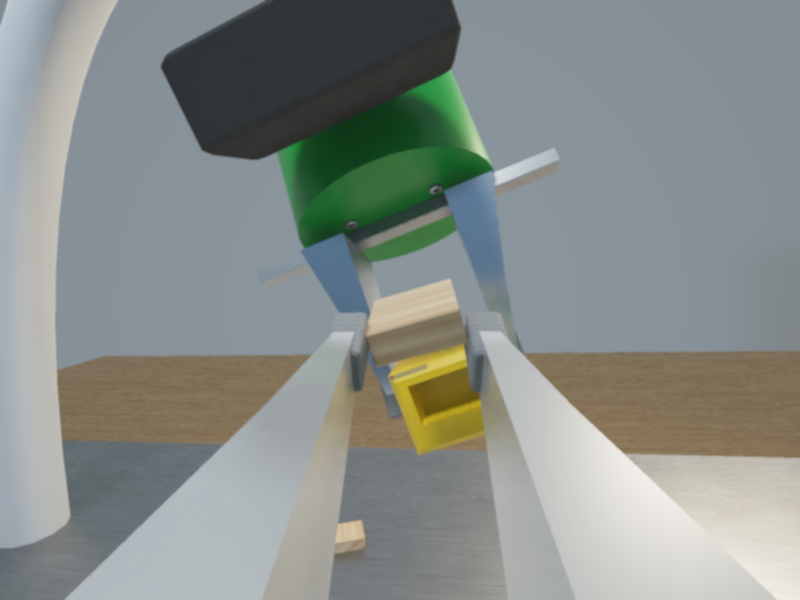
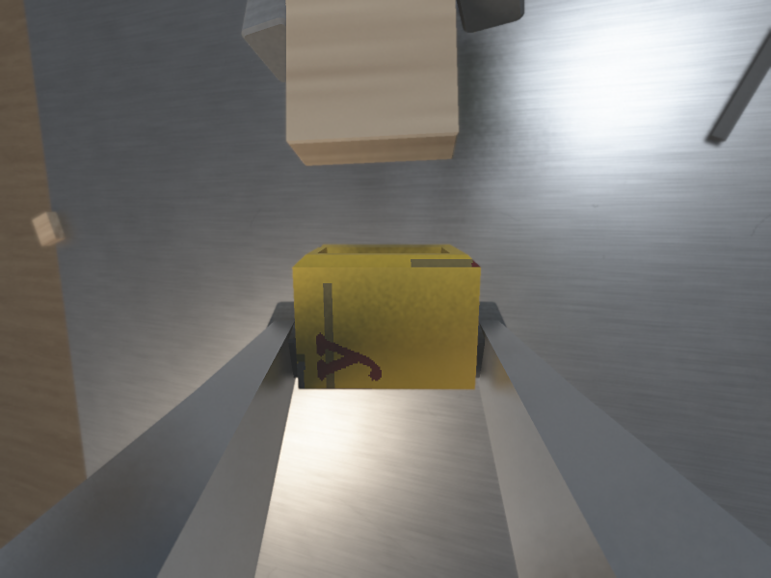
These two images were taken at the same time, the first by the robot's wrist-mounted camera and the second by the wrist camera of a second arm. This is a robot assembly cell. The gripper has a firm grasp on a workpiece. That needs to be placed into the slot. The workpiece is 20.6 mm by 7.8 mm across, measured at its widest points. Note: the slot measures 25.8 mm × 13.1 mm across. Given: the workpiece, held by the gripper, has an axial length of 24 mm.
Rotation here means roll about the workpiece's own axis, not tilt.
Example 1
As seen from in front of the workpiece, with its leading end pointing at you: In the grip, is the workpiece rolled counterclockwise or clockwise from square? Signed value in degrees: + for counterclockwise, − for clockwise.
-17
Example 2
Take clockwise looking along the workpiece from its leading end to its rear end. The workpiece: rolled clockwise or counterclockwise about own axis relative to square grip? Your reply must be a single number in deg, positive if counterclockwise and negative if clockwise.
-17
